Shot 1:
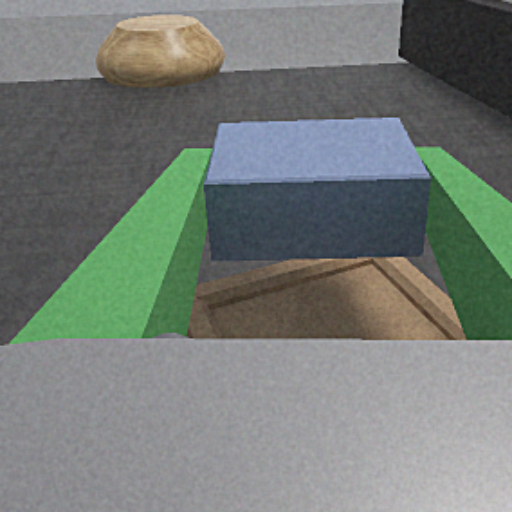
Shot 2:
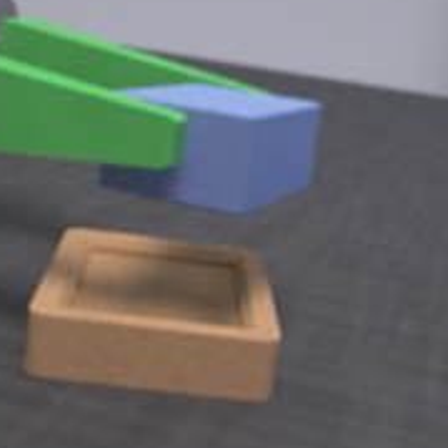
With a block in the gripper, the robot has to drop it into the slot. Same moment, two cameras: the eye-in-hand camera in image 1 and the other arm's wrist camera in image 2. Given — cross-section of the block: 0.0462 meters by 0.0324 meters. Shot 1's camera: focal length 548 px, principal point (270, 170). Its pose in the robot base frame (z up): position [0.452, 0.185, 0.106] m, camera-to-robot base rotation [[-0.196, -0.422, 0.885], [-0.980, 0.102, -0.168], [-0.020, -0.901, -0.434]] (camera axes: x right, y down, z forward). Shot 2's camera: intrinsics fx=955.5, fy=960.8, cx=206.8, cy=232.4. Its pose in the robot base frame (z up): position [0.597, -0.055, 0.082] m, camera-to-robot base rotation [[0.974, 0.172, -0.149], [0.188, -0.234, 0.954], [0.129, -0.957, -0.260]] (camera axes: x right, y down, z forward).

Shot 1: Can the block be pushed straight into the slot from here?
Not yet. Turn the block 24° anticlockwise, as seen from its tail end. Move the block 4 mm to the right and 8 mm nearer to the camera. Then guide it straight in.
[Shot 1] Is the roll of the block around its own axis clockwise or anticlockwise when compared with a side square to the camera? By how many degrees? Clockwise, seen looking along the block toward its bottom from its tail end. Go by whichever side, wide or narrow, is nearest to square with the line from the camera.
3° anticlockwise
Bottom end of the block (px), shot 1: (312, 221)
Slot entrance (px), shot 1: (326, 316)
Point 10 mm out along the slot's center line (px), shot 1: (327, 283)
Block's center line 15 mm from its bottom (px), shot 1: (312, 166)
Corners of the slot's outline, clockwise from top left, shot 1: (206, 299), (372, 253), (458, 334), (259, 406)
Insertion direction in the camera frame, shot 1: [0.02, 0.90, 0.43]
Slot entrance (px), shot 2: (160, 277)
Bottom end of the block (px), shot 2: (211, 187)
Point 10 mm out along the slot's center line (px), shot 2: (165, 235)
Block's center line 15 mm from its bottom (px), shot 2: (219, 121)
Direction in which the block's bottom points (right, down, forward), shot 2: [-0.12, 0.96, 0.24]
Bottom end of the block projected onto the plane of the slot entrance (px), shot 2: (198, 282)
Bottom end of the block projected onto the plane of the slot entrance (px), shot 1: (311, 295)
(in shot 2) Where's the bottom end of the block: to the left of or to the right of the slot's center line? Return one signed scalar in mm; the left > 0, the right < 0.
-9
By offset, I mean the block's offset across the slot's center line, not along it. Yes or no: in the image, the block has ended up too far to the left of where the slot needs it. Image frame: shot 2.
No
